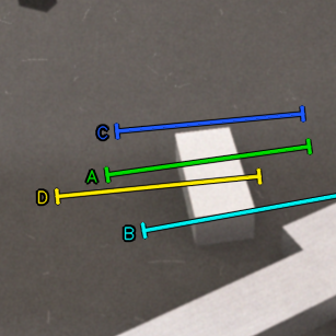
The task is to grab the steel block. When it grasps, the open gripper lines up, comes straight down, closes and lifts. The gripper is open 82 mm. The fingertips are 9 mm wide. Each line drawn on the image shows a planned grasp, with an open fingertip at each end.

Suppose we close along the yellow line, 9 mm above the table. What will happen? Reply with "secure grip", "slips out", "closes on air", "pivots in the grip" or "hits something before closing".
secure grip
